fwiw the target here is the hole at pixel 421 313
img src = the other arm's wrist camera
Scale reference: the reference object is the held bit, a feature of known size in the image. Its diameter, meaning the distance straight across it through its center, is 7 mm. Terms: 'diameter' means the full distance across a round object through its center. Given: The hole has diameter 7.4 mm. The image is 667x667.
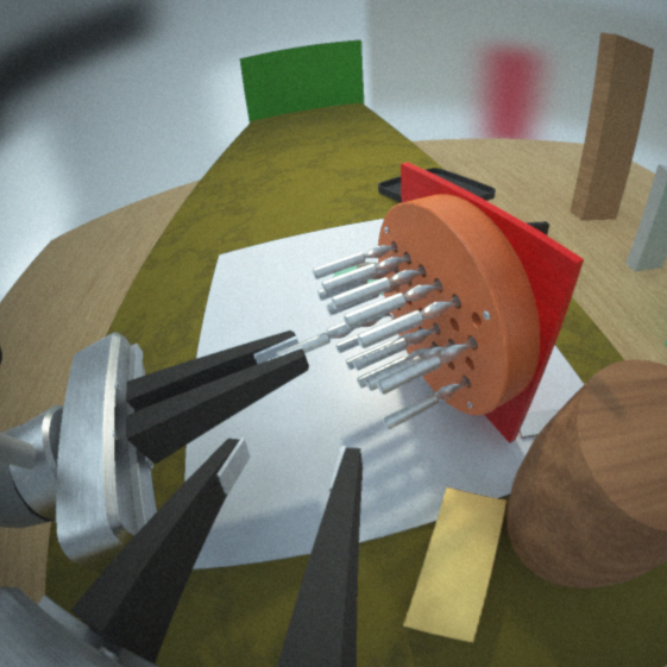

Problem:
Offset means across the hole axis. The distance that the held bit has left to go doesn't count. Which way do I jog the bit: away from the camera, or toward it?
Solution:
toward

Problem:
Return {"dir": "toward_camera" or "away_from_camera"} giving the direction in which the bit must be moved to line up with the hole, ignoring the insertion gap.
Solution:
{"dir": "toward_camera"}

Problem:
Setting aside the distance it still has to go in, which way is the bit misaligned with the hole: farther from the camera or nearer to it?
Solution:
Farther

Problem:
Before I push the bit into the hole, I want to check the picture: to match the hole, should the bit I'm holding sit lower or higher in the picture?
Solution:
lower

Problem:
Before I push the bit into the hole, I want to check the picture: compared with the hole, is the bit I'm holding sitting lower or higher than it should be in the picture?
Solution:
higher

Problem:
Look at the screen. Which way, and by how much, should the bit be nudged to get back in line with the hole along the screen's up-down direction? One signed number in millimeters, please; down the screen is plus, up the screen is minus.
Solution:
+8 mm
